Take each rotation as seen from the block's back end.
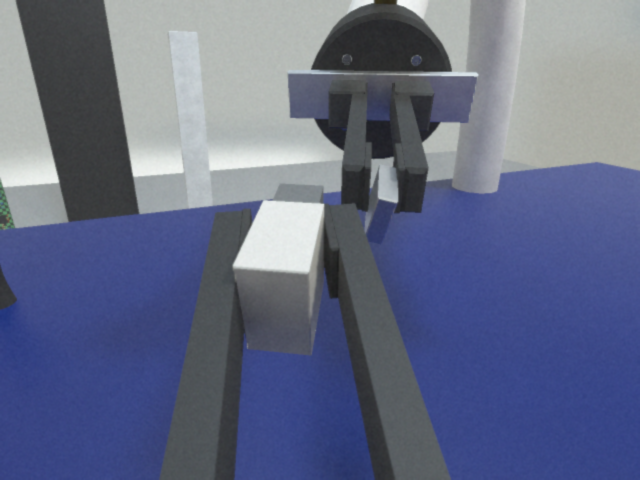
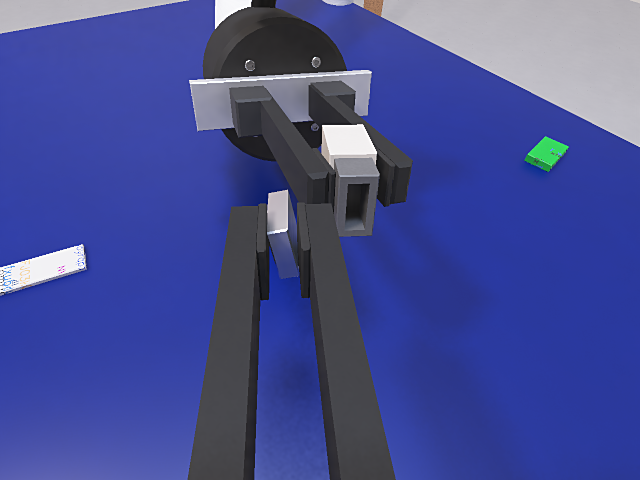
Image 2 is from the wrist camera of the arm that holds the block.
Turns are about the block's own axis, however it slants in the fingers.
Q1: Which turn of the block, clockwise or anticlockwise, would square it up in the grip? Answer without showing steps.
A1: clockwise
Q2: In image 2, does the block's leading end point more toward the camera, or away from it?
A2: away
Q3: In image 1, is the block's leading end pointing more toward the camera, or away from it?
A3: toward
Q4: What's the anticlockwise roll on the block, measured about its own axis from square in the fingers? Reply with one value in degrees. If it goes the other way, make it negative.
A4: 11
